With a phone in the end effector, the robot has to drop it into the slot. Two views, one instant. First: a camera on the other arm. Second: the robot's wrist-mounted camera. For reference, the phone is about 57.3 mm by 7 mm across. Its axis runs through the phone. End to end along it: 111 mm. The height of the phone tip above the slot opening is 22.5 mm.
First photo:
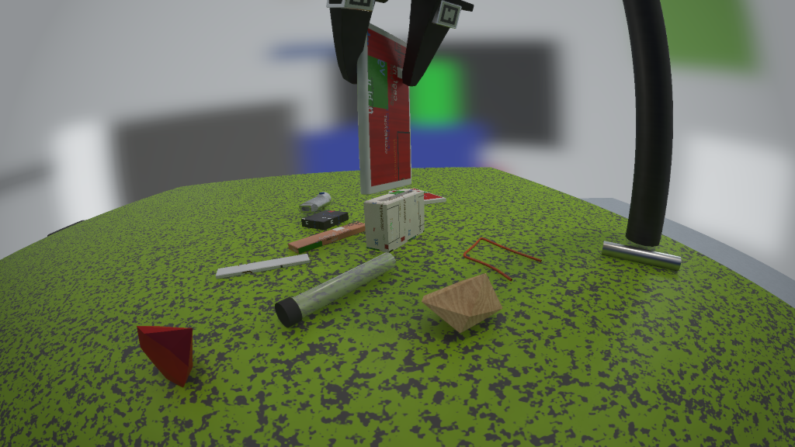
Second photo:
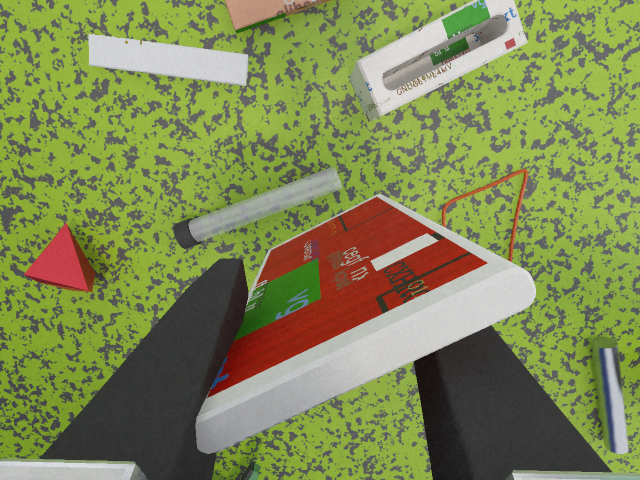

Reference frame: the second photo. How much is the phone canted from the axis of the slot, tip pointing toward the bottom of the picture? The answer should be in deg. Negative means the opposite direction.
1

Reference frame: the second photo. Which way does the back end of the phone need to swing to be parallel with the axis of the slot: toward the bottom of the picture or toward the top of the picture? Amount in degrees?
down, 1°

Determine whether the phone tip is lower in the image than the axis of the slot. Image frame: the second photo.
yes

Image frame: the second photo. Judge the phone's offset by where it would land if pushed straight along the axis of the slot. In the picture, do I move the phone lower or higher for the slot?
Move it higher in the picture.

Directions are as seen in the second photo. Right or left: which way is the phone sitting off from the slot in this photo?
left

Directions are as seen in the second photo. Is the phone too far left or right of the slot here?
left

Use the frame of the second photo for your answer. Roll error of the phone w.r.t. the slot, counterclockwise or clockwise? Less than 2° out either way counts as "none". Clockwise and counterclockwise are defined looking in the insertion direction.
none

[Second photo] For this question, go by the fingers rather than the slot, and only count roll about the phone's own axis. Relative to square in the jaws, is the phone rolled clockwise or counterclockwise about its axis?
counterclockwise

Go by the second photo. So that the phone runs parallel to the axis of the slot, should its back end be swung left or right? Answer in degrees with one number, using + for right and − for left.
-2

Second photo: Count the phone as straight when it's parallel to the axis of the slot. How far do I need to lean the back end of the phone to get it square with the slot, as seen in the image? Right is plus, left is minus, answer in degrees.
-2°
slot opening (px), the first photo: (397, 195)
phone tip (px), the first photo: (388, 189)
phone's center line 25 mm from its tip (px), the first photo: (387, 152)
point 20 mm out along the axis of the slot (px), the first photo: (396, 175)
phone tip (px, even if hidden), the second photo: (326, 228)
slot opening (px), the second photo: (444, 52)
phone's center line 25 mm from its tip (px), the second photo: (329, 241)
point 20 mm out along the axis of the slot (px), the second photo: (460, 40)
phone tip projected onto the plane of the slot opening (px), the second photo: (325, 219)
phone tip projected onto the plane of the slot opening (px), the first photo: (390, 220)
